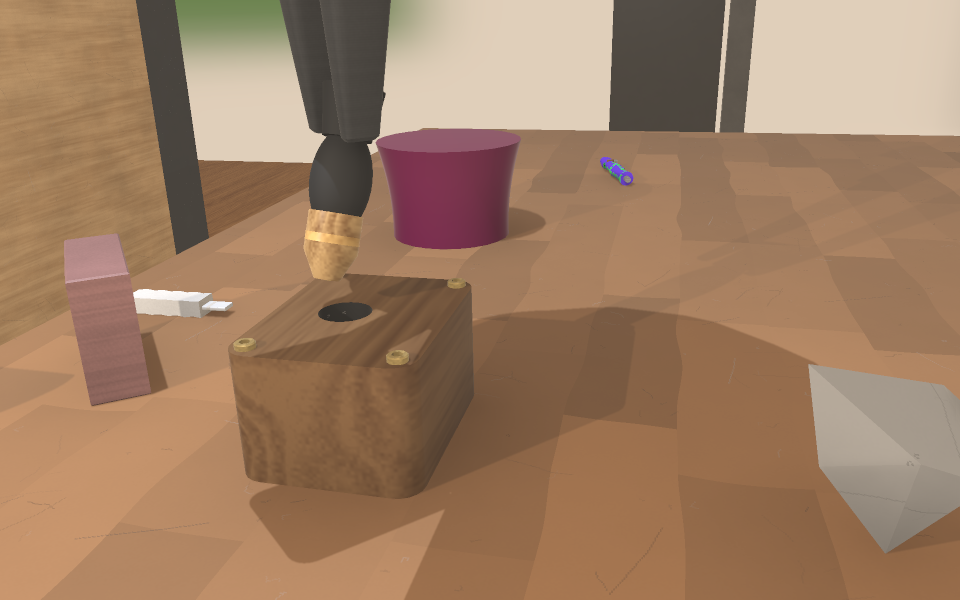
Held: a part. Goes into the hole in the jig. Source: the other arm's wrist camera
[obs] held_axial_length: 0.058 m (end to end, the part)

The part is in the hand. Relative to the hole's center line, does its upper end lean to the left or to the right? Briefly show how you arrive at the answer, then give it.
Tip at (326, 279)
30 mm back along its center line: (340, 182)
If it were straight, that would be at (317, 182)
The difference has a component of 23.1 px to the right
At about 3.4 px/mm, that's 23.1 / 3.4 = 6.8 mm
Its upper end leans asin(6.8 / 30) = 13° that way, so its tip points to the left
=> Right
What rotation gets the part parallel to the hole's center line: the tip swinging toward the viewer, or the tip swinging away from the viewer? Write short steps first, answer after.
If it were straight, the part would be seen about 72° from end-on
It's seen about 86° from end-on
Its upper end leans 86 - 72 = 14° away from the viewer, so its tip points toward the viewer
=> Away
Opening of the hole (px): (345, 311)
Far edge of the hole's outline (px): (344, 302)
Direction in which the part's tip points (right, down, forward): [-0.16, 0.99, 0.06]
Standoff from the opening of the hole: 10.5 mm
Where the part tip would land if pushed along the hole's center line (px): (329, 311)
